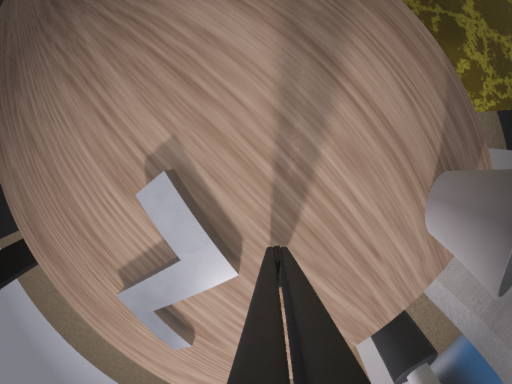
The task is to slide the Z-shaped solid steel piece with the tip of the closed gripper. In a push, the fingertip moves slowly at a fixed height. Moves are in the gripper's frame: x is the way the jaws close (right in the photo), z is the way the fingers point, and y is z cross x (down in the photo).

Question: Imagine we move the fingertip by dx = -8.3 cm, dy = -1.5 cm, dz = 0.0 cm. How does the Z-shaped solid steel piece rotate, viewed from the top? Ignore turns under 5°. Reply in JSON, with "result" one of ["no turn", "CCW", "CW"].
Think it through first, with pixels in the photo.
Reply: The push goes from (276, 258) to (148, 231).
In the photo, it goes mostly left.
The center of mass is at (168, 284).
The push's line passes above the center of mass.
Pushing left, above the center of mass, turns it counterclockwise.
Answer: {"result": "CCW"}
